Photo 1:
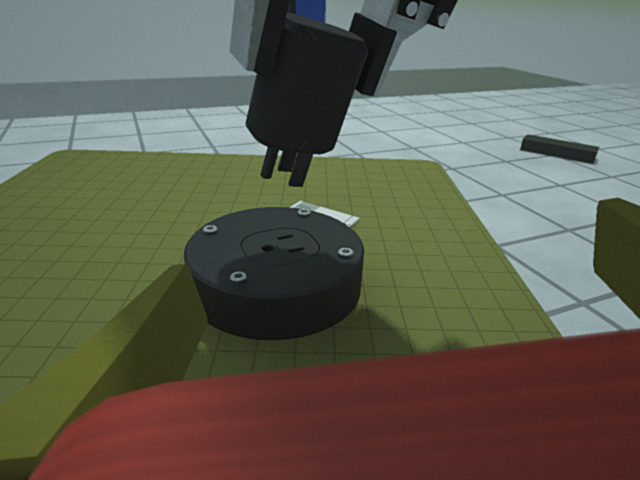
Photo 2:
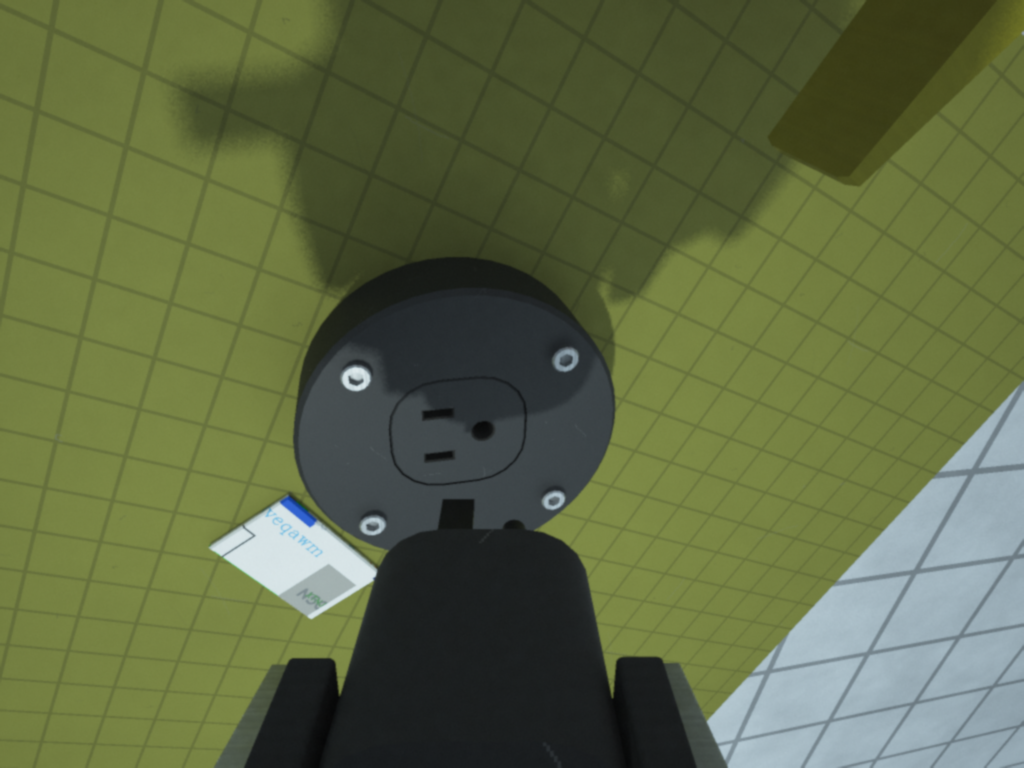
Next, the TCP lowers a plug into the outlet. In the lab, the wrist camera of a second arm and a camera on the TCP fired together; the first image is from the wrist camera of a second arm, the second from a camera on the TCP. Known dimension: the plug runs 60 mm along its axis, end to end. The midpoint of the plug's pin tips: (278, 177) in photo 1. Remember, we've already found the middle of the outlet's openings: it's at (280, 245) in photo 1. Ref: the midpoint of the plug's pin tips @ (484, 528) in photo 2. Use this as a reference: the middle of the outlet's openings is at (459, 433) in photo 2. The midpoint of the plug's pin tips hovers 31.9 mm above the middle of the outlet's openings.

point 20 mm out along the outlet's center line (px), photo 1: (279, 204)
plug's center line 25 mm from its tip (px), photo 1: (294, 121)
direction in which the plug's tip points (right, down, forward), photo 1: [-0.30, 0.80, 0.51]
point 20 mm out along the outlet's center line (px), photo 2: (474, 486)
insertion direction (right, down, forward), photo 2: [-0.23, -0.49, 0.84]
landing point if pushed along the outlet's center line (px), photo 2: (459, 436)
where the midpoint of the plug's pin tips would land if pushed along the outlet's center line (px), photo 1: (279, 244)
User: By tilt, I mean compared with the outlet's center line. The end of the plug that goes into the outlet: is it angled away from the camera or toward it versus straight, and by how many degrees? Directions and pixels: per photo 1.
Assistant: Away from the camera, 5°
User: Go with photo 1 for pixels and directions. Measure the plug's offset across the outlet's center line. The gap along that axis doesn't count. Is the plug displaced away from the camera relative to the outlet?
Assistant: Yes
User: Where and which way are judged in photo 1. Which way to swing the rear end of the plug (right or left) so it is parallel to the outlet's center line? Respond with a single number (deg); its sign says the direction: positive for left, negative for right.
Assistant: 15
